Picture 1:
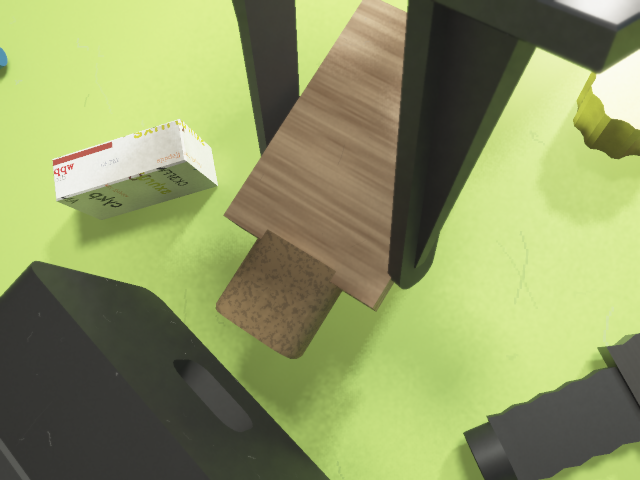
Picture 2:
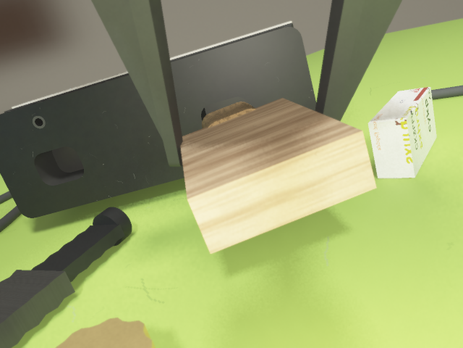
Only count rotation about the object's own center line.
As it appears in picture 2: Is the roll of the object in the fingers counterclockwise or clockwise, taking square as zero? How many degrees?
Counterclockwise, 18.9°
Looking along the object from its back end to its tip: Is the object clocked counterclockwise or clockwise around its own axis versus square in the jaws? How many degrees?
Counterclockwise, 18.9°
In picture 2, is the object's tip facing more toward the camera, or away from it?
Away
